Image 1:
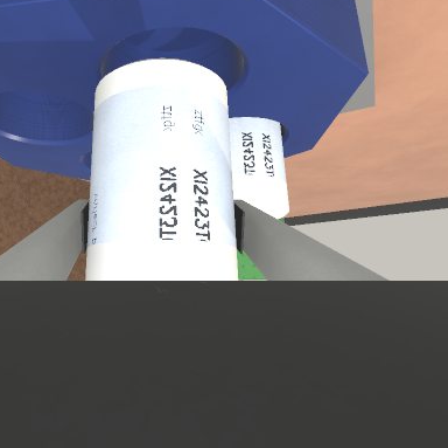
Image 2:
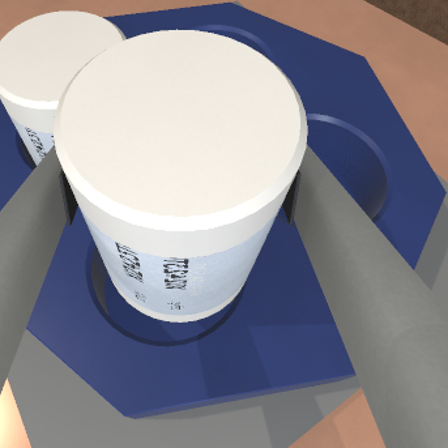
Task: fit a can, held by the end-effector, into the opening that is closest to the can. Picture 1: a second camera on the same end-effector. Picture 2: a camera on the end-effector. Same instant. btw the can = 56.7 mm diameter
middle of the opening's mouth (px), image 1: (171, 78)
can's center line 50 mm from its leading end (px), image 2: (179, 184)
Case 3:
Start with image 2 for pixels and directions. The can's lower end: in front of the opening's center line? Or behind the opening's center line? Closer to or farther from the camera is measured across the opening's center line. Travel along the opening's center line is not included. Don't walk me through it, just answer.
behind
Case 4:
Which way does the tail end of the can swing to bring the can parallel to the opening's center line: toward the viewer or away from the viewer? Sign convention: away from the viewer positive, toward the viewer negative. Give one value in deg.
0
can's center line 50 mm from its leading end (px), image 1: (160, 206)
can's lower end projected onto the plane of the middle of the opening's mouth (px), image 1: (160, 81)
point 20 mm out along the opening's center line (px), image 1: (172, 120)
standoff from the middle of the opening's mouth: 6.8 mm
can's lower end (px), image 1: (160, 95)
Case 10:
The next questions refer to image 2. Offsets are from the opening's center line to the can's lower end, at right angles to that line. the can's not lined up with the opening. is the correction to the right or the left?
to the left
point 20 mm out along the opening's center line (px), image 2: (165, 239)
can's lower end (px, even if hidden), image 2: (178, 247)
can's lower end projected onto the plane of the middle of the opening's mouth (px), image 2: (178, 254)
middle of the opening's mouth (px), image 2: (166, 259)
